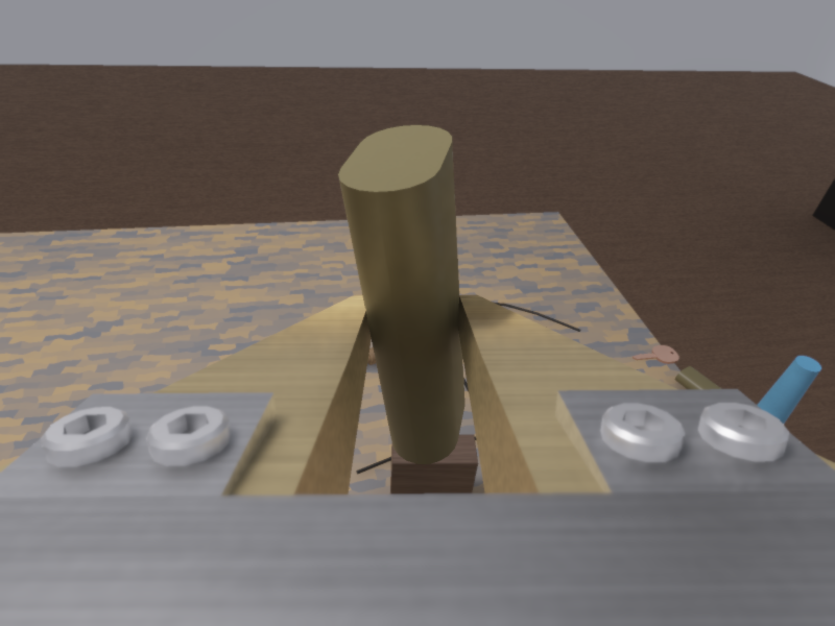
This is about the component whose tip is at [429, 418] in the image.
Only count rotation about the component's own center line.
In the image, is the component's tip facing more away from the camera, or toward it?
away
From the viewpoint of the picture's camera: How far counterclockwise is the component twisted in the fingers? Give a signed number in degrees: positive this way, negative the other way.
-13.2
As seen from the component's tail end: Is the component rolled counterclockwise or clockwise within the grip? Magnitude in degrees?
clockwise, 13.2°
